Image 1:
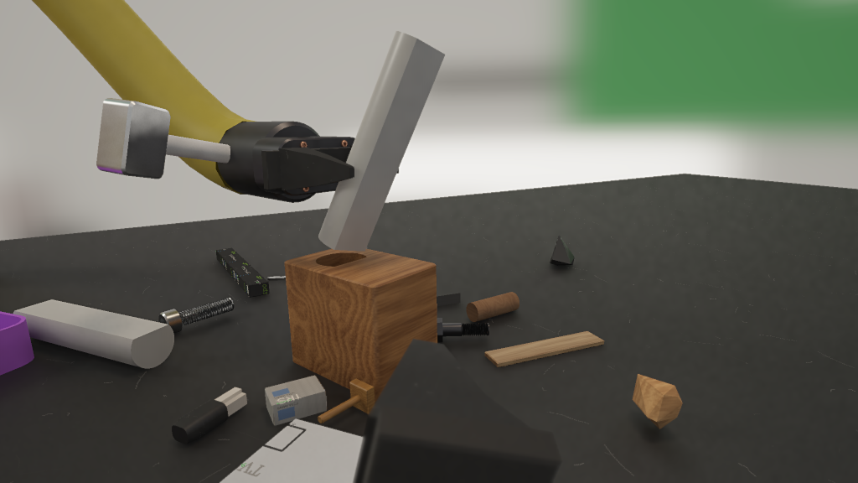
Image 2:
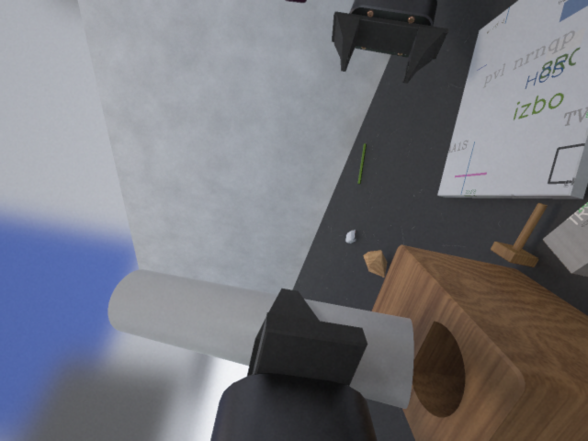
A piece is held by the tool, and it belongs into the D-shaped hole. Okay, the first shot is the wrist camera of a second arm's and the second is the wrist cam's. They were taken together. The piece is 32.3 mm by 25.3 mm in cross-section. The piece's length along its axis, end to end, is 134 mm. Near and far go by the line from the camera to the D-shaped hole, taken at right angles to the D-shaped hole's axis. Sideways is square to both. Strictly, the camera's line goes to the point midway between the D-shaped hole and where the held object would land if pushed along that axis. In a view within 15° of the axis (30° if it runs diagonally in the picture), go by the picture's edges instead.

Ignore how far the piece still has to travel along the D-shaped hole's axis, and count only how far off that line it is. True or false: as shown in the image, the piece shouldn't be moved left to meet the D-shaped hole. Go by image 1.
False
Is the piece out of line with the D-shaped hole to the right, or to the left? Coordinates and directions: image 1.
right
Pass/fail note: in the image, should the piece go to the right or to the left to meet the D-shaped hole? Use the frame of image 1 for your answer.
To the left
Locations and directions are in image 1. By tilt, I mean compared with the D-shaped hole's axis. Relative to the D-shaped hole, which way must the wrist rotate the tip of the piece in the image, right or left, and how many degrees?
Right, 23 degrees
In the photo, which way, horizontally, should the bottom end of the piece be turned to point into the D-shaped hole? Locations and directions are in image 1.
Right
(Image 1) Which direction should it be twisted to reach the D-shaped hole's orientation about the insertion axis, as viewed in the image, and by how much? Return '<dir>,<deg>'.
counterclockwise,2
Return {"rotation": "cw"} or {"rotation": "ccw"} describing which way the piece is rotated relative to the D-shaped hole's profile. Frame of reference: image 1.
{"rotation": "cw"}
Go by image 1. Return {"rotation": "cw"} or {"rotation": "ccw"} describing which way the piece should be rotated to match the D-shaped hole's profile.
{"rotation": "ccw"}
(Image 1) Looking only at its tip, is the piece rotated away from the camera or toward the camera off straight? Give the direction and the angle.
Away from the camera, 7°
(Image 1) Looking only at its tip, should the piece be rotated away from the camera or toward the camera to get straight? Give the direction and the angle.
Toward the camera, 7°
